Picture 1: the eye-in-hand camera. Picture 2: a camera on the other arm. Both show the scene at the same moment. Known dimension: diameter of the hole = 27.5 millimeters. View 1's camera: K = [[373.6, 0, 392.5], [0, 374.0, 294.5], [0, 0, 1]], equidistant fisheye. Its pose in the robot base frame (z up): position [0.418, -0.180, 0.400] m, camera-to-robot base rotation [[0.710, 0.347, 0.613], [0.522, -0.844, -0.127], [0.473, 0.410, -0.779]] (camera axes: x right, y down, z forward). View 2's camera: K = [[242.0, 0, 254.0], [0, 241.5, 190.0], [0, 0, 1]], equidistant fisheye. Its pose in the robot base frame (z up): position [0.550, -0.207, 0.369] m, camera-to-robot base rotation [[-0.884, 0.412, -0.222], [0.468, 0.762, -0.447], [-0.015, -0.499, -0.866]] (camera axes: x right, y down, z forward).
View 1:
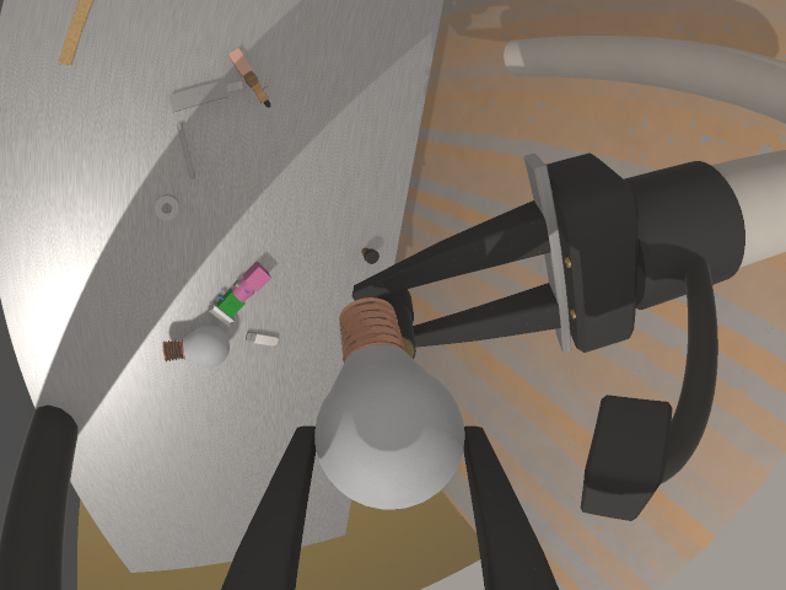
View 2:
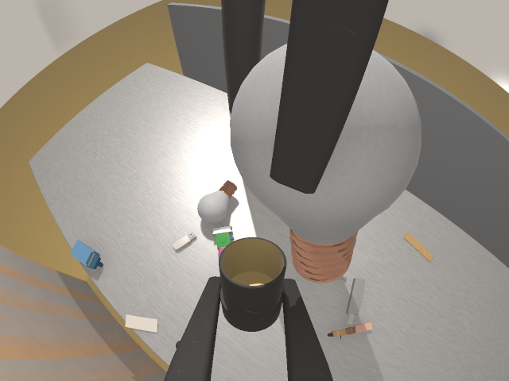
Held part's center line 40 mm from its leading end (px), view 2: (325, 183)
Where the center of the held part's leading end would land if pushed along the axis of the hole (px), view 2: (319, 265)
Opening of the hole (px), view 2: (252, 260)
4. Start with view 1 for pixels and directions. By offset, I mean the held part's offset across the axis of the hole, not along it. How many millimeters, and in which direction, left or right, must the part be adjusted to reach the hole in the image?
8.7 mm, right
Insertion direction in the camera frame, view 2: [-0.02, 0.84, 0.55]
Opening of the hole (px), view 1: (386, 353)
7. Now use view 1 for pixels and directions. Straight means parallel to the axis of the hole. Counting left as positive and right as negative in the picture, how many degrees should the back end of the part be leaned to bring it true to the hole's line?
8°
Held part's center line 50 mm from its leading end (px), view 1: (386, 417)
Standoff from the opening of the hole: 4.1 mm
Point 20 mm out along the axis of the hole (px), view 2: (253, 226)
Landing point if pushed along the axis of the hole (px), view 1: (367, 310)
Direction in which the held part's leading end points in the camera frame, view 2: [0.16, 0.79, 0.60]
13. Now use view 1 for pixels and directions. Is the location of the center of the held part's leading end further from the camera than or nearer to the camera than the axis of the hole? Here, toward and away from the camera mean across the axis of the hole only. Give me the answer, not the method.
Nearer
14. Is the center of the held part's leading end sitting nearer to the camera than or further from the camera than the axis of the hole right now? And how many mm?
Nearer, 28.3 mm
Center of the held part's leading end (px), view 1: (367, 316)
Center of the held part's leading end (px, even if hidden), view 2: (321, 259)
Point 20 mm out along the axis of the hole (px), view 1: (388, 384)
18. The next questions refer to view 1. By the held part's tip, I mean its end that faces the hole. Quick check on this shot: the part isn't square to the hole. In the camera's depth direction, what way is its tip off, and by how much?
Toward the camera, 8°
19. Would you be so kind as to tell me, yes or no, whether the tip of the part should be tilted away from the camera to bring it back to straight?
Yes
